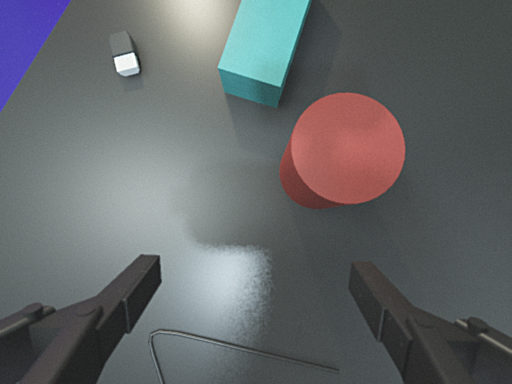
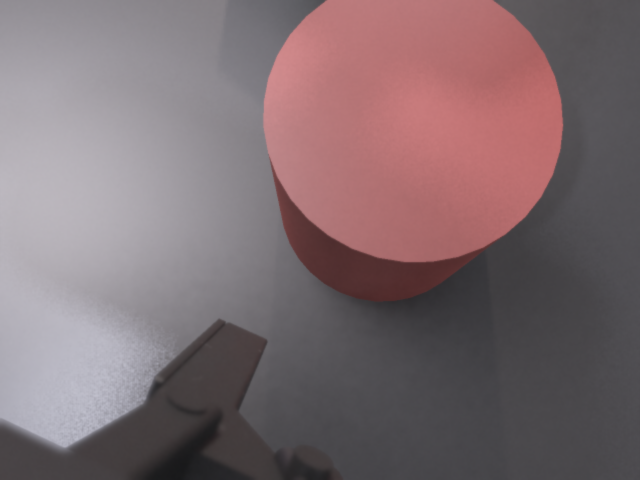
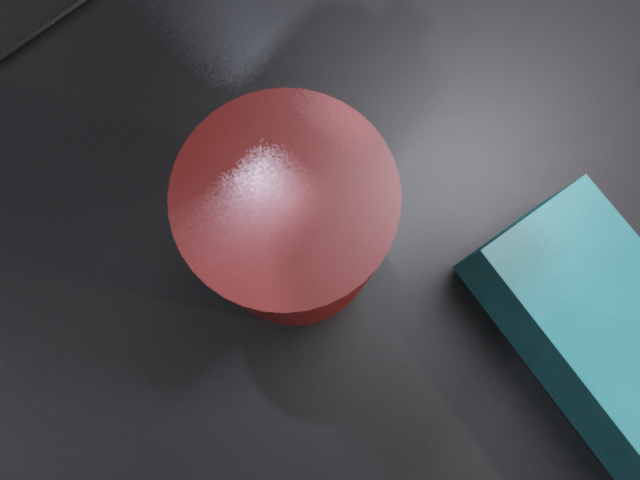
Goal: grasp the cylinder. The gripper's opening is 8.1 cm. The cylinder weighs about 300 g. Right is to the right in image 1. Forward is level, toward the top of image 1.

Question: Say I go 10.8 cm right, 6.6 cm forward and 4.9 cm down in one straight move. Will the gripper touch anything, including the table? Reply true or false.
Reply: true
